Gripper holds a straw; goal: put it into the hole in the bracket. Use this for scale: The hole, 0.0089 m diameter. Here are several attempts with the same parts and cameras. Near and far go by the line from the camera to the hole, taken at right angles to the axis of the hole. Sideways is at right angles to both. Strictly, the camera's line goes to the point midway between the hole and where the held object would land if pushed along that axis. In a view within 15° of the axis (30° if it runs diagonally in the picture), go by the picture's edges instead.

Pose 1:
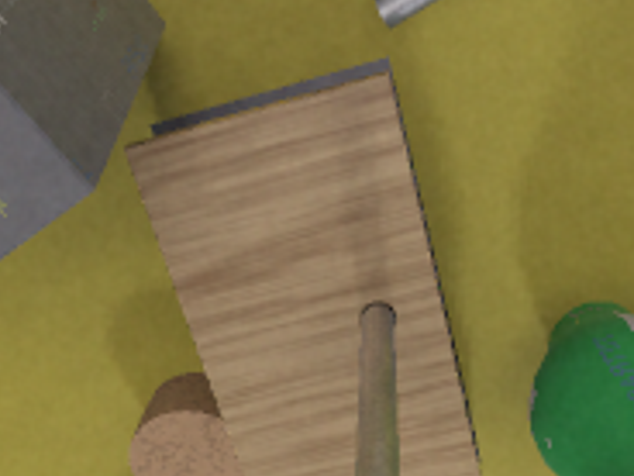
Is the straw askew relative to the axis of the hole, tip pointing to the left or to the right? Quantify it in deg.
0°

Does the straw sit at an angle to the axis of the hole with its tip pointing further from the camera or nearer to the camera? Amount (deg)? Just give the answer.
0°

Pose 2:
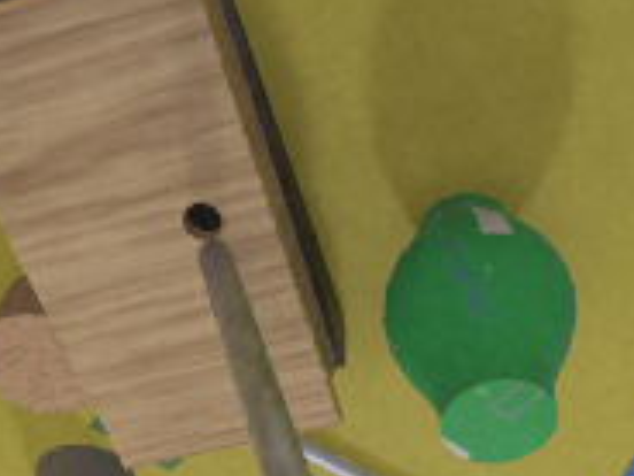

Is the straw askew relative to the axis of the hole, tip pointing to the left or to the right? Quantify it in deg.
left, 14°

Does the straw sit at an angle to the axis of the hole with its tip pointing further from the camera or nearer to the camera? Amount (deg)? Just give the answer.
further, 7°

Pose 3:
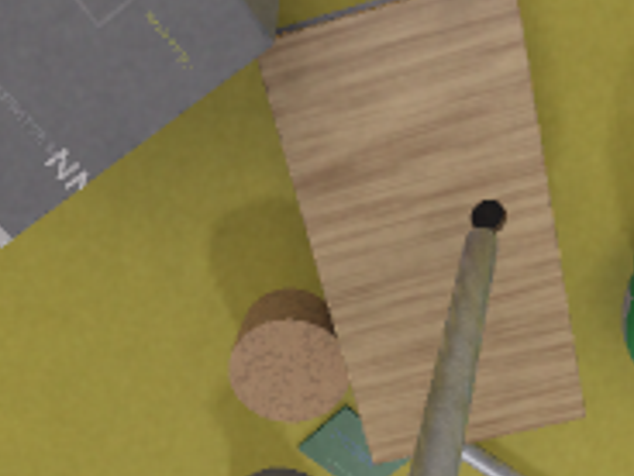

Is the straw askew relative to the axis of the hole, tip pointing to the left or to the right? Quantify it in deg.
right, 10°

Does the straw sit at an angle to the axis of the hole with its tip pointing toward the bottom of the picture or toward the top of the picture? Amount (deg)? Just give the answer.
up, 9°
